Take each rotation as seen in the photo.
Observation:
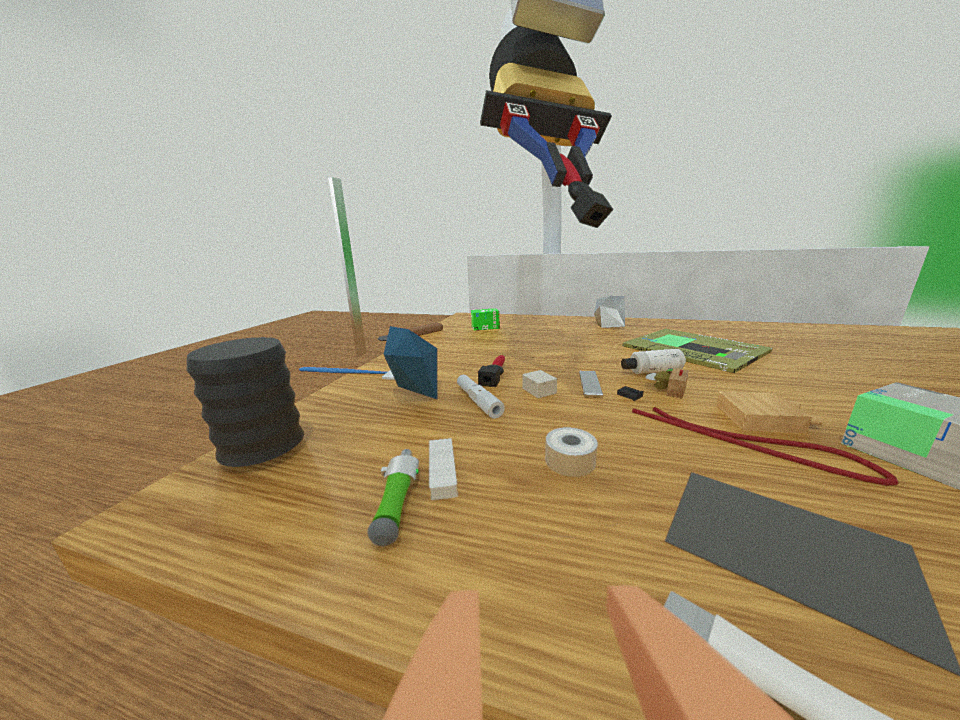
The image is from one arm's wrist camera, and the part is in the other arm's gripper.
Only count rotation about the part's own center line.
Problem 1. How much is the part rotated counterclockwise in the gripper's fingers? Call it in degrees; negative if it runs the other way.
-16
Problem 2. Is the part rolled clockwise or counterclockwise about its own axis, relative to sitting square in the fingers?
Clockwise
